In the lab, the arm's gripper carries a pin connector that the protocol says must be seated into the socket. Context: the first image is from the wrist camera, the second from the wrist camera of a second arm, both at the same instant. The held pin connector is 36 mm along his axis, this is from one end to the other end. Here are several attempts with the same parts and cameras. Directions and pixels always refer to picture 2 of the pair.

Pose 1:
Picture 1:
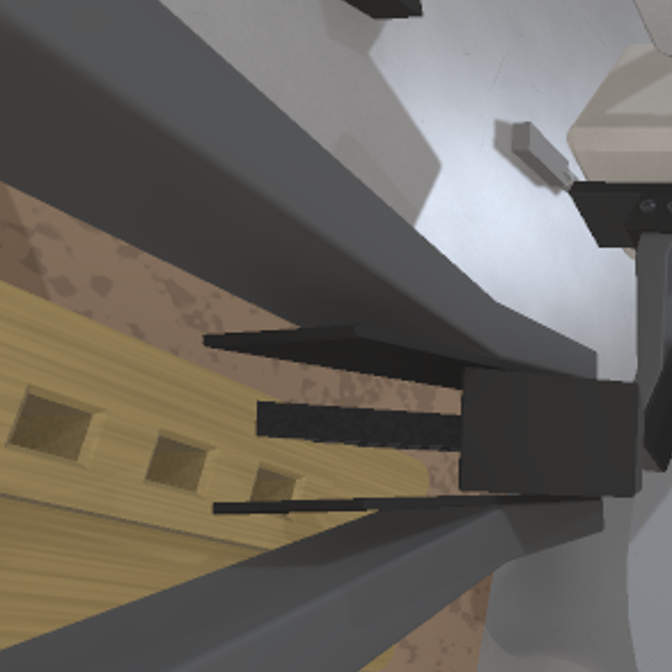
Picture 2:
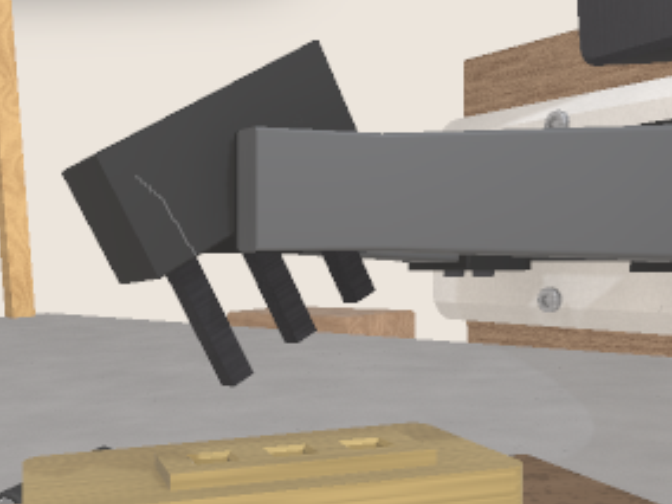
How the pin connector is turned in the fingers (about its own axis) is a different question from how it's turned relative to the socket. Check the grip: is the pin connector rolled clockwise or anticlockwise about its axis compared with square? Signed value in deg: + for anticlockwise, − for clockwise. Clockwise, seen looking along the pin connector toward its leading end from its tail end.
1
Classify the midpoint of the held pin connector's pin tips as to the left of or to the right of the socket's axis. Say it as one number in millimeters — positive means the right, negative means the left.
2
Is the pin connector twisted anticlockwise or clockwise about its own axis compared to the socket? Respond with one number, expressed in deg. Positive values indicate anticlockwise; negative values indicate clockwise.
17
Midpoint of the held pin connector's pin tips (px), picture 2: [300, 336]
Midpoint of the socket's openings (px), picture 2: [290, 450]
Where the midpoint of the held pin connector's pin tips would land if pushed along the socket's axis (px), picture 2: [305, 455]

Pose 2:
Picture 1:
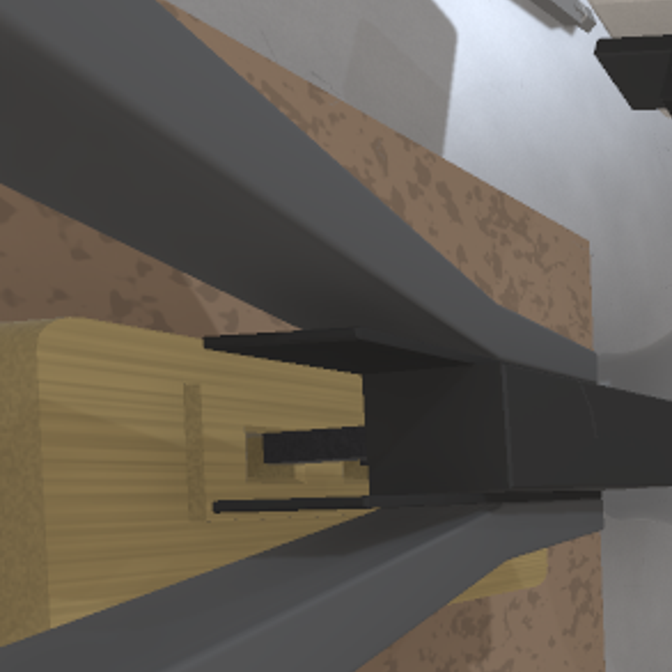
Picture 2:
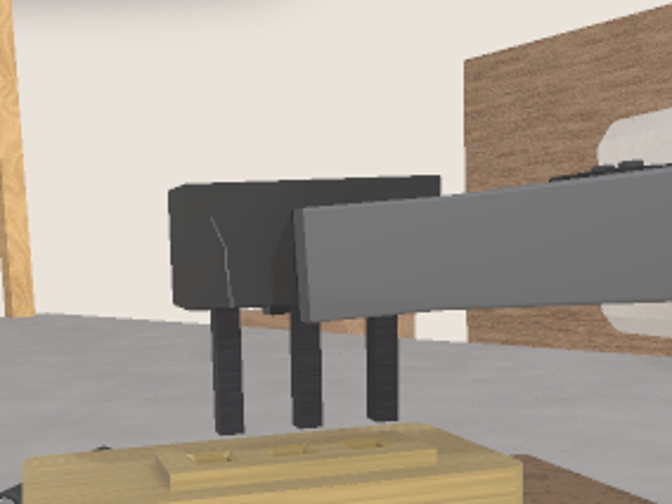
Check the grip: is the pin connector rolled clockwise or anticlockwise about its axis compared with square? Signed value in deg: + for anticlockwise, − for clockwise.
0
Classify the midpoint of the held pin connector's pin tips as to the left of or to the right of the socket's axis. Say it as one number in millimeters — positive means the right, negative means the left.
3
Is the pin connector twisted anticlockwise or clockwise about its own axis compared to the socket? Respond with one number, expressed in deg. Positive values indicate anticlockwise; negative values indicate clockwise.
1
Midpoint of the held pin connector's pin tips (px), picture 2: [307, 425]
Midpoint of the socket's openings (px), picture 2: [290, 450]
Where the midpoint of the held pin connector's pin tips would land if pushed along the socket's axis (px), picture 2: [308, 449]

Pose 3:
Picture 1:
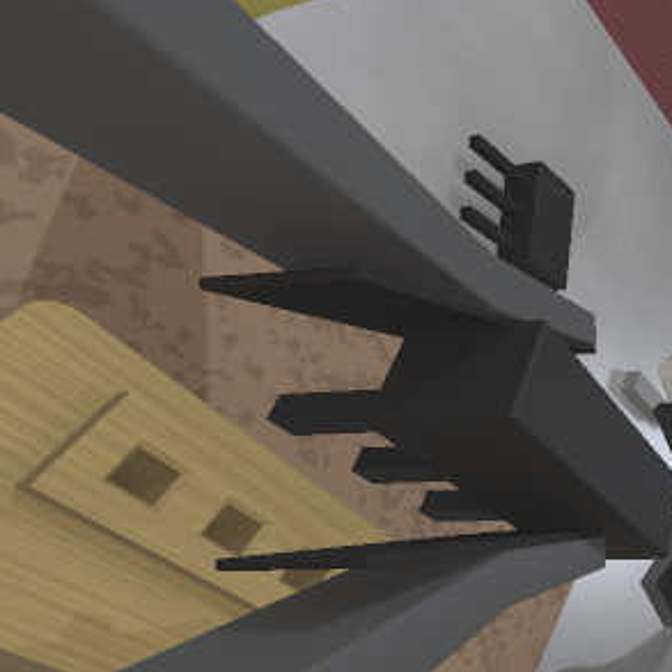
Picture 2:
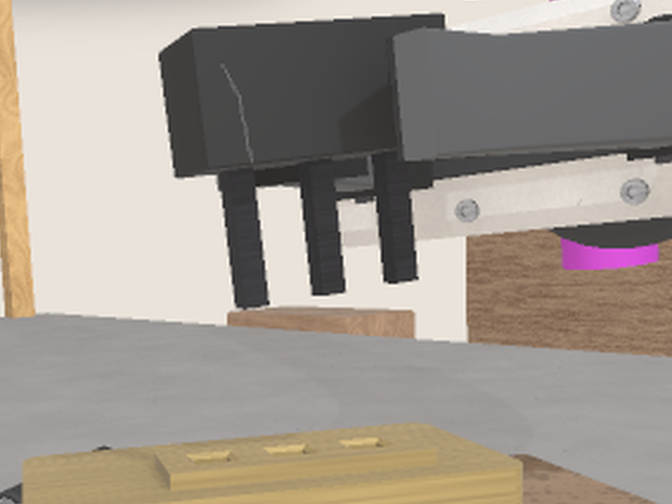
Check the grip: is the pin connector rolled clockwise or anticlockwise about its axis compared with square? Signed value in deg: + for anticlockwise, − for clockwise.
-29
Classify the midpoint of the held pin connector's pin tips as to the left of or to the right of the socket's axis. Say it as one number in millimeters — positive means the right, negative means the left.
6
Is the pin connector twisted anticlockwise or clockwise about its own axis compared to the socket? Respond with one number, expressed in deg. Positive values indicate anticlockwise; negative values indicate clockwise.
10
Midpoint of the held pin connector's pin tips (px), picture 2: [328, 293]
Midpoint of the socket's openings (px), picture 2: [290, 450]
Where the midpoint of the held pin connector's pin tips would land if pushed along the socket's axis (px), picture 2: [334, 455]
